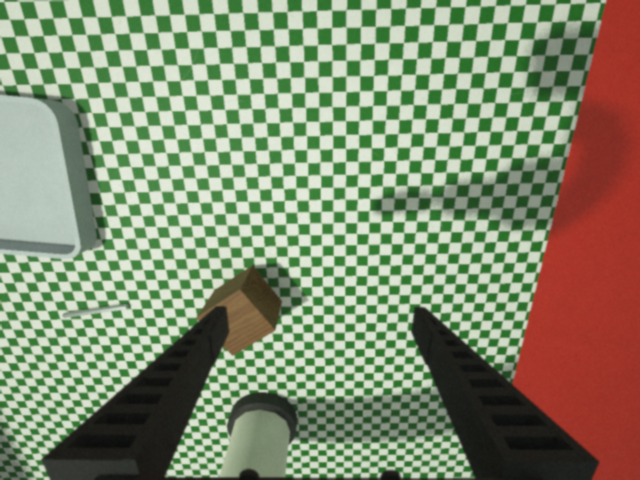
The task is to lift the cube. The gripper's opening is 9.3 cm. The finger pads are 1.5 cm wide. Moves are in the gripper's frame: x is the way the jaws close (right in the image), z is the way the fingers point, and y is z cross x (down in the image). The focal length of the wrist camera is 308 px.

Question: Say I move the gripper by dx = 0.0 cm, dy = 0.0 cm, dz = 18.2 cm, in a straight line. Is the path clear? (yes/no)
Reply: no

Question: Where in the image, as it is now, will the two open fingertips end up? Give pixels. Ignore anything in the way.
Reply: [276, 219] and [364, 219]

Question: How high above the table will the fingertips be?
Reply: -0.6 cm

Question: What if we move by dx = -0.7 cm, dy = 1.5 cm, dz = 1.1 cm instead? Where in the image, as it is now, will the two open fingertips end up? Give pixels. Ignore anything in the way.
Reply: [223, 330] and [390, 330]

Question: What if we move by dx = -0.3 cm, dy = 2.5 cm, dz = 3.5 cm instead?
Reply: [243, 321] and [388, 321]

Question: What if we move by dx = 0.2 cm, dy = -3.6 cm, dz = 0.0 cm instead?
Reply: [224, 253] and [424, 254]

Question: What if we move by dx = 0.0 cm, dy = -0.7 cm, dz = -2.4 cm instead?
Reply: [210, 337] and [429, 338]
